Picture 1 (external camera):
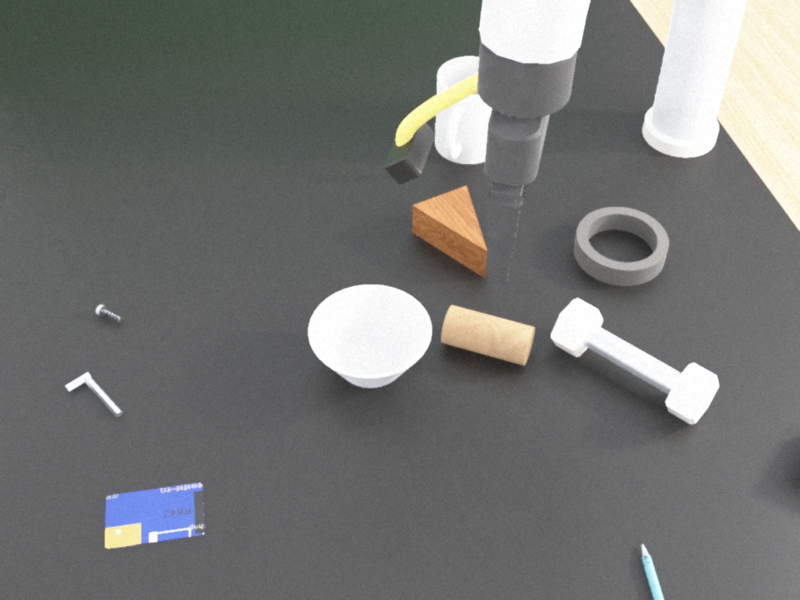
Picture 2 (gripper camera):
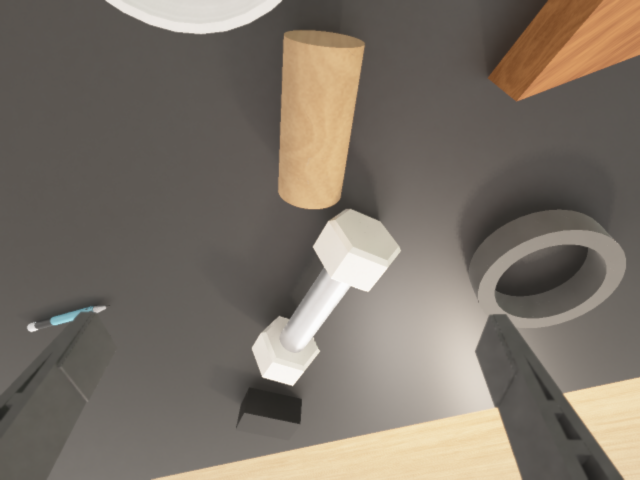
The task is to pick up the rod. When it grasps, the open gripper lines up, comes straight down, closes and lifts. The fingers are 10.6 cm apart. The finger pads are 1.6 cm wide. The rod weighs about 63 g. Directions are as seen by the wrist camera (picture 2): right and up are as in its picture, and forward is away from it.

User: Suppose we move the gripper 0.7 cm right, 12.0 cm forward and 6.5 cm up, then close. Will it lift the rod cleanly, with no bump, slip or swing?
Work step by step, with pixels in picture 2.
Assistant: Open fingertips: [231, 177] and [405, 175]
Their height above the table: 2.1 cm
Way in: clear.
The fingers overlap it by 1.9 cm from their tips.
Width at the pads: 4.0 cm
Once gripped, the pads press on it about 5° from head-on.
Weight: about 63 g
Center of mass: [316, 124], 3.2 cm horizontally from the middle of where it's gripped
The pads can hold that.
Answer: Yes

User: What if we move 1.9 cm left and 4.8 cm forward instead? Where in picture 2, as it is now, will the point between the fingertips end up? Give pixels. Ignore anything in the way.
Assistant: [254, 303]

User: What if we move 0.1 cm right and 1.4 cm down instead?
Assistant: [294, 379]

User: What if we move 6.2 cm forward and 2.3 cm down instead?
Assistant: [301, 348]

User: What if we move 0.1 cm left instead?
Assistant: [287, 331]
